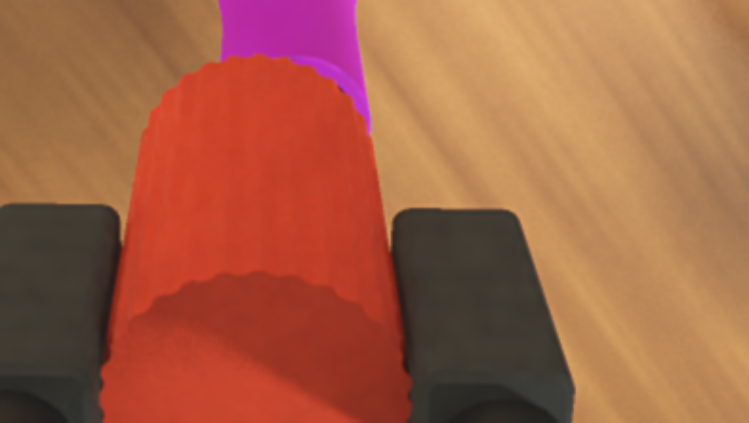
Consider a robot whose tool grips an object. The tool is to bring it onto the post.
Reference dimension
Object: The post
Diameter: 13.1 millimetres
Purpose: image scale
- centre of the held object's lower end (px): (256, 160)
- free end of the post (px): (293, 126)
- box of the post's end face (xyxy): [216, 56, 370, 193]
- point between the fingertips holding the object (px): (255, 278)
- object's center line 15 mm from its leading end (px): (255, 265)
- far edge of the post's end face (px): (294, 193)
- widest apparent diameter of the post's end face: 154 px
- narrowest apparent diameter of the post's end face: 137 px
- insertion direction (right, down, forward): [0.04, -0.36, 0.93]
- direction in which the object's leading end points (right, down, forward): [0.04, -0.36, 0.93]
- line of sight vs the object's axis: 29 degrees
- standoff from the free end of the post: 7.3 mm
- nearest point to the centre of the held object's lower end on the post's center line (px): (295, 169)
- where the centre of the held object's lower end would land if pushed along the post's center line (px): (256, 118)
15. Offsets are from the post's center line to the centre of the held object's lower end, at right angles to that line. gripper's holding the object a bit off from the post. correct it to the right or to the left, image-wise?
to the right
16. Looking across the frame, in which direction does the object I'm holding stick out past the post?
To the left.
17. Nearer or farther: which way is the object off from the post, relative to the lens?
Nearer
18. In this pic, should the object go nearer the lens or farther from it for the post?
Farther
